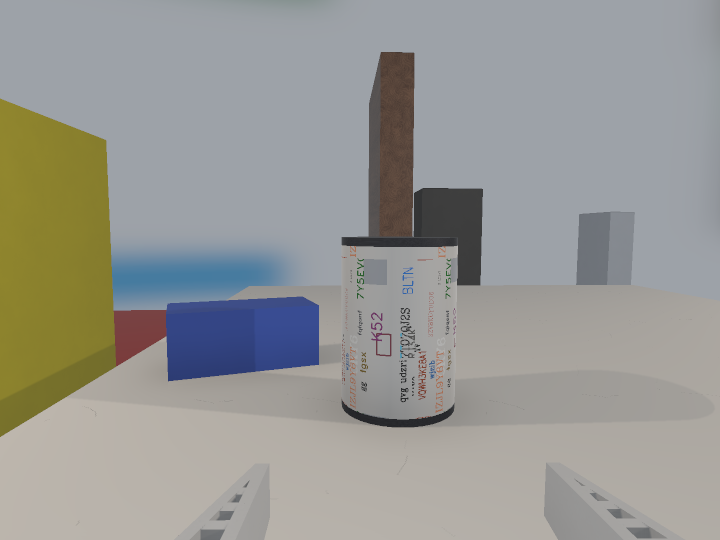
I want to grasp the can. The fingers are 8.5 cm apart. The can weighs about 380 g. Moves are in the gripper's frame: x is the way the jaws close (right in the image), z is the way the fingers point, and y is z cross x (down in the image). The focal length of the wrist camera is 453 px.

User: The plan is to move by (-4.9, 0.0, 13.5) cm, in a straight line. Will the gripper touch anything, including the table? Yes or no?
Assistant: Yes

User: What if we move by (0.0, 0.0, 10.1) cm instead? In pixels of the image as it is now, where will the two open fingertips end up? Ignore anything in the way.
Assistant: (305, 381) and (465, 381)
